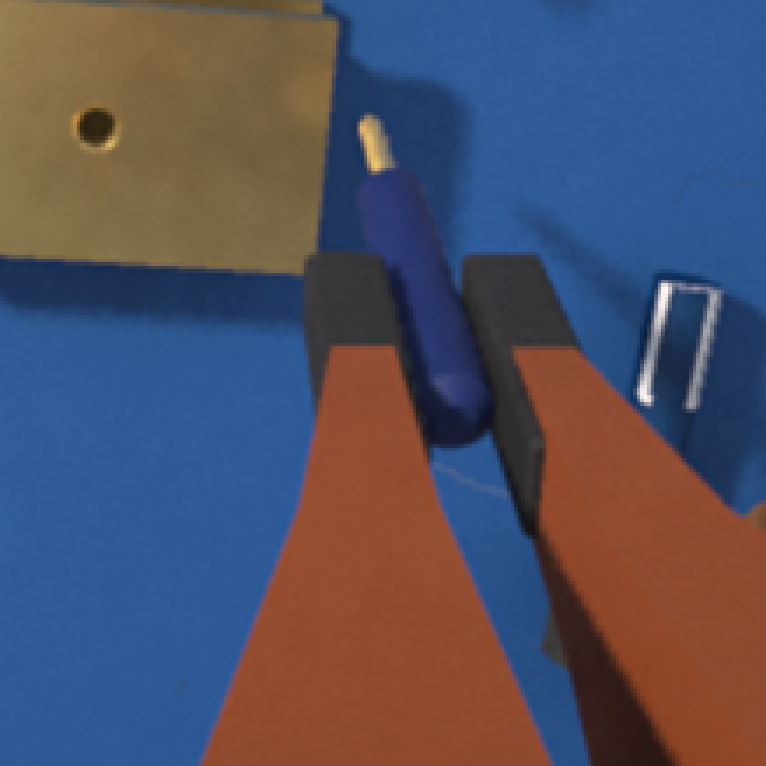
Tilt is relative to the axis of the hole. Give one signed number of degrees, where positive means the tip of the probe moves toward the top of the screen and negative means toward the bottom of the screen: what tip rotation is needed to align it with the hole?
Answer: -8

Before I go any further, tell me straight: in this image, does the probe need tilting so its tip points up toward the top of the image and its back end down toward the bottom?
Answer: No

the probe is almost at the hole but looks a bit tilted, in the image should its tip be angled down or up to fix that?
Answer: its tip should be angled down.

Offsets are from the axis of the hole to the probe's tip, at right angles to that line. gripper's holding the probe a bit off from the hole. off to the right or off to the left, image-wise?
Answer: to the right

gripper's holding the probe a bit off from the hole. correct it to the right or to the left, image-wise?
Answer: to the left

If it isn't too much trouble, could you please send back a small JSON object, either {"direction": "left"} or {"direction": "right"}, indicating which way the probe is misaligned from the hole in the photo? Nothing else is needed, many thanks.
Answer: {"direction": "right"}

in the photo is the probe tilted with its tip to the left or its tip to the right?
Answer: right

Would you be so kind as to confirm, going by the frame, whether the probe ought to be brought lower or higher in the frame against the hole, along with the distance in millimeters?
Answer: Lower, 2.0 mm

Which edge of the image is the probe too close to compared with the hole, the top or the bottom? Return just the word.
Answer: top
